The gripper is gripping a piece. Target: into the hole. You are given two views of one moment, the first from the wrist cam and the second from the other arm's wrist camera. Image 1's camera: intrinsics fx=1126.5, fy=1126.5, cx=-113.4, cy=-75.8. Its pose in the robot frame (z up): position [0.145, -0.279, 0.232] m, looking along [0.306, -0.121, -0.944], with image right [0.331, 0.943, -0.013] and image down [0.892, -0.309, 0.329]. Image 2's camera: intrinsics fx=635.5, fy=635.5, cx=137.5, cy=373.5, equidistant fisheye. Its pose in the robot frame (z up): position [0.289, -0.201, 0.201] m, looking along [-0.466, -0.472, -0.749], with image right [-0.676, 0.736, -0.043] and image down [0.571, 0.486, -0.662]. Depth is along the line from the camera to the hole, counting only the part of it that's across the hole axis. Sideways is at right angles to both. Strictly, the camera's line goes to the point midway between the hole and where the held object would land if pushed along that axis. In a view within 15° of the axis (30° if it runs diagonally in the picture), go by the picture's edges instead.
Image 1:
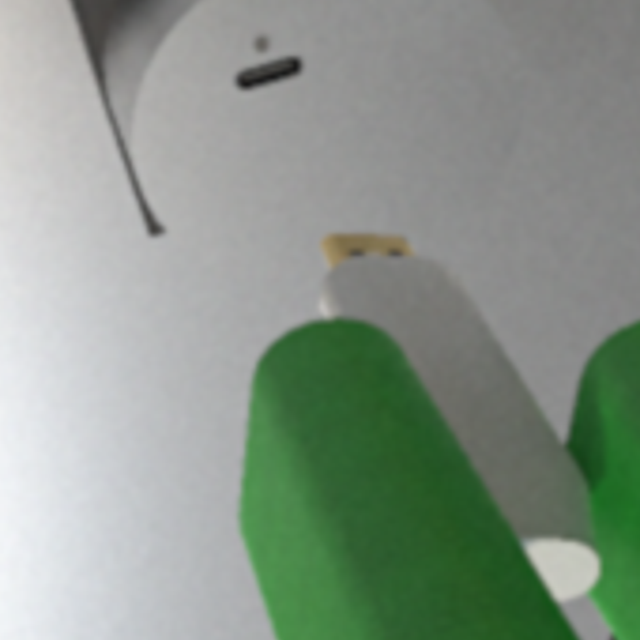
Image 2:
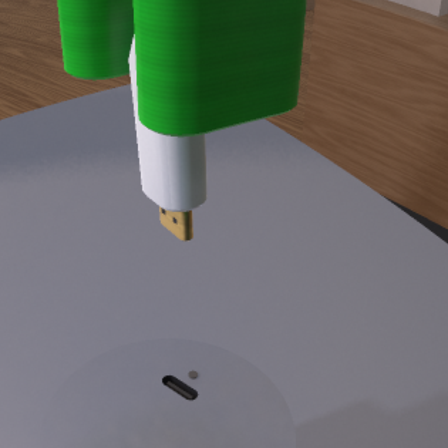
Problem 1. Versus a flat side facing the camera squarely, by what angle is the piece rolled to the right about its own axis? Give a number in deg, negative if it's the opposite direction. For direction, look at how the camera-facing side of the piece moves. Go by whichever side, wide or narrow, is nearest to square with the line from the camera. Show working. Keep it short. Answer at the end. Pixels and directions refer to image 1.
Across its tip, its midline runs from [319, 242] to [406, 244]
Square to the camera, that would run from [323, 259] to [404, 227]
So it's rolled about 29° to the right
Final answer: +29

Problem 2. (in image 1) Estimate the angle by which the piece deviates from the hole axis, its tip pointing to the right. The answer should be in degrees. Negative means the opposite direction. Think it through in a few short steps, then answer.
Tip at [363, 243]
30 mm back along its center line: [496, 497]
If it were straight, that would be at [523, 491]
The difference has a component of 26.9 px to the left
At about 14.22 px/mm, that's 26.9 / 14.22 = 1.9 mm
Its tail end leans asin(1.9 / 30) = 4° that way, so its tip points to the right
Final answer: +4

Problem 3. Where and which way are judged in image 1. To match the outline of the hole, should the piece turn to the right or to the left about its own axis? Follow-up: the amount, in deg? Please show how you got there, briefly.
Across its tip, its midline runs from [319, 242] to [406, 244]
Matched to the hole, that would run from [320, 253] to [406, 233]
So it's rolled about 18° to the right
Final answer: 18° left

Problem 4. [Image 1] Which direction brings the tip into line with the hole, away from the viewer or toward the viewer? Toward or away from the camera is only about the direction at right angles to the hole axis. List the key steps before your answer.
Image 1: tip at [363, 243], hole at [268, 73]
Image 2: tip at [176, 230], hole at [179, 387]
Let g be the gap along the axis, d the offset away from image 1's camera, and s the offset to the right in image 1
s ≈ -1.7 mm
In image 1 it looks 18.1 mm out along the axis: 0.53 g + 0.85 d + 0.01 s = 18.1
In image 2 it looks 26.5 mm out along the axis: 0.65 g - 0.7 d - 0.31 s = 26.5
Solving: g = 37.6 mm, d = -2.2 mm
Final answer: Away
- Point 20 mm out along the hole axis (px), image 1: [323, 154]
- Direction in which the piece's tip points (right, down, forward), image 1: [0.07, -0.35, 0.93]
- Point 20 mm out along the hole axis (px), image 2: [180, 317]
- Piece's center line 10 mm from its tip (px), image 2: [173, 178]
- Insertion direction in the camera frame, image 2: [0.04, 0.66, 0.75]
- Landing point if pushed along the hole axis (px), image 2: [176, 378]
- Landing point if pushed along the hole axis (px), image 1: [249, 67]
